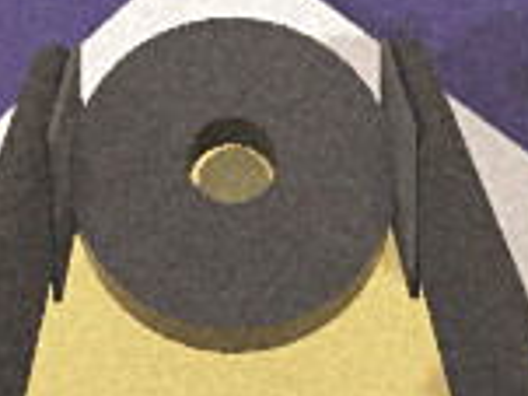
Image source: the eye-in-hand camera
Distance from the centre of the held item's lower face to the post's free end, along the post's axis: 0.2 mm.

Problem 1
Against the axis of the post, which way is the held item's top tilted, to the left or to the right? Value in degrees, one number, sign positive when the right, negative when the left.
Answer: 0
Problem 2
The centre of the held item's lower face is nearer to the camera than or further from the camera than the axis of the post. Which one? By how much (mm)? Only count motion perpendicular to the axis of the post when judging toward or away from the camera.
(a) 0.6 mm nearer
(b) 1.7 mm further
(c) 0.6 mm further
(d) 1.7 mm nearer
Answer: a
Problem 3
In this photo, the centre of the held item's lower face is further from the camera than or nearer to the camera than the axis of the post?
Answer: Nearer
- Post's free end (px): (233, 181)
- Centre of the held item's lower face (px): (232, 186)
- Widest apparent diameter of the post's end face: 72 px
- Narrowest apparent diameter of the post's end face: 69 px
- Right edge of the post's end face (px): (269, 181)
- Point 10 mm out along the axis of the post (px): (232, 135)
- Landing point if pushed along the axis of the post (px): (232, 187)
